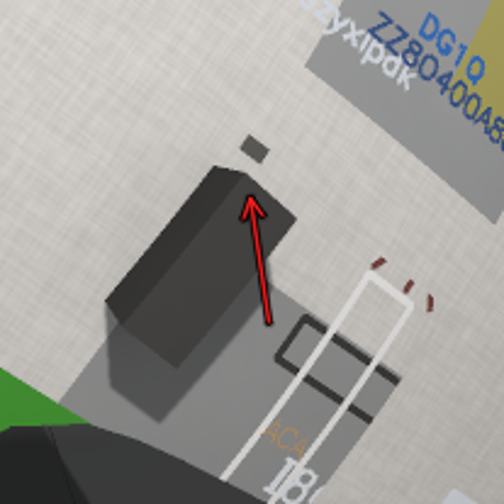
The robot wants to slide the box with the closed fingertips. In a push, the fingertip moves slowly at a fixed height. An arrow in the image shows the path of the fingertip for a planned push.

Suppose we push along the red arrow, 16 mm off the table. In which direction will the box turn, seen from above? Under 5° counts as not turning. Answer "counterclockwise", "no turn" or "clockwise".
counterclockwise
